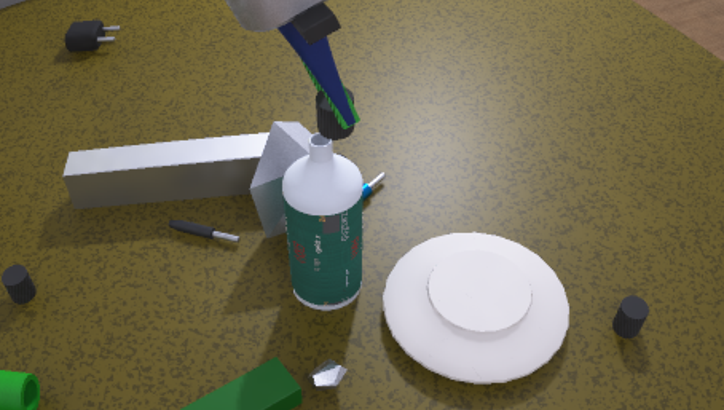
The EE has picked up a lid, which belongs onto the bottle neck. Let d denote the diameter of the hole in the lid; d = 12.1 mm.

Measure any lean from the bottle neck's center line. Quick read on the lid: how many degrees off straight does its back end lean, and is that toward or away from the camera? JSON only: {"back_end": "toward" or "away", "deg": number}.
{"back_end": "toward", "deg": 7}
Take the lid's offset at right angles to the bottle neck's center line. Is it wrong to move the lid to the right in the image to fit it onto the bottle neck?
Yes
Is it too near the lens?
Yes
